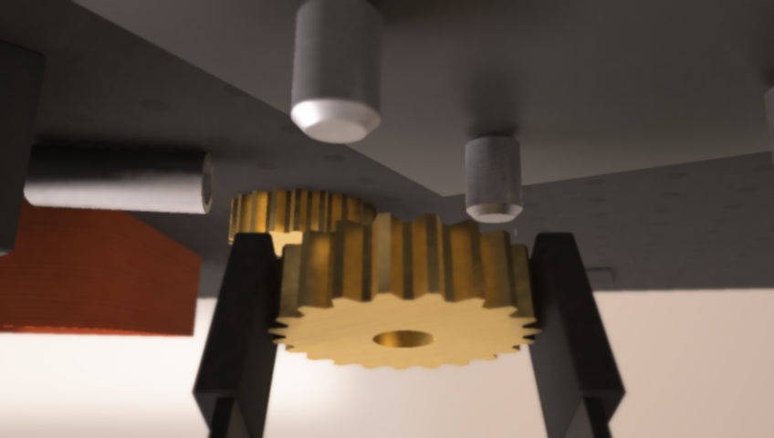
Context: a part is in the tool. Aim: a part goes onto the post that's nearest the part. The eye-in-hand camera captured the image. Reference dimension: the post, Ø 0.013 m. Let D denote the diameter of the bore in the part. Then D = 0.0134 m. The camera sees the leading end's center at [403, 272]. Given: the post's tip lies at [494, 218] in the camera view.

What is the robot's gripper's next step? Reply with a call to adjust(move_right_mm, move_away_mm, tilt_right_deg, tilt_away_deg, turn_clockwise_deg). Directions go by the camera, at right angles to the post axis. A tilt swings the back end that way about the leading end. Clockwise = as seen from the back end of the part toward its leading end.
adjust(20.8, 5.0, -3, 14, 0)

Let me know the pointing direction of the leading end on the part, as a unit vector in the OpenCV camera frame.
[0.00, -0.89, 0.46]

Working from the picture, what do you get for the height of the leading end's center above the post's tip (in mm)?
13.4

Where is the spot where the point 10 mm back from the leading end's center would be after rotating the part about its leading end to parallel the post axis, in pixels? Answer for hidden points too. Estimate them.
[402, 317]
